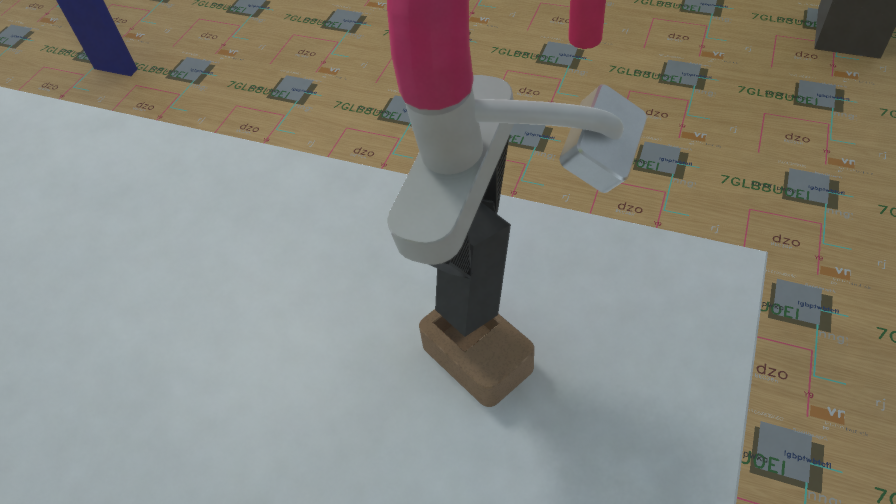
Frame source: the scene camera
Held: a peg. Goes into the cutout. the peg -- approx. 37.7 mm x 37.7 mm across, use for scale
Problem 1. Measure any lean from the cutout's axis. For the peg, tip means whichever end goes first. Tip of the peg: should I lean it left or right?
Right.
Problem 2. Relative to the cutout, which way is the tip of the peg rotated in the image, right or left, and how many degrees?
Left, 7 degrees
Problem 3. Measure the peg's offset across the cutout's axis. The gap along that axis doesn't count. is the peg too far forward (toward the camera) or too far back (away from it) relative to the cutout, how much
too far forward, 9 mm
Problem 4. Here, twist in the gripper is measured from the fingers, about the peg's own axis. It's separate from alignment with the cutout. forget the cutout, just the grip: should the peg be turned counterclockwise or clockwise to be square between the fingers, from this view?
counterclockwise
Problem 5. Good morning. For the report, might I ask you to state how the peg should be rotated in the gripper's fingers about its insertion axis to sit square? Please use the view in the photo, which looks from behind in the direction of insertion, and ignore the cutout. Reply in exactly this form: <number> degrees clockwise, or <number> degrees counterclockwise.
28 degrees counterclockwise
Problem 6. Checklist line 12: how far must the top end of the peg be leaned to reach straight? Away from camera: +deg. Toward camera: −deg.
-7°
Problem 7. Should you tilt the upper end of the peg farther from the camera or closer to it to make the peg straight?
closer
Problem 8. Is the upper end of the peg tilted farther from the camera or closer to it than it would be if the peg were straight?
farther
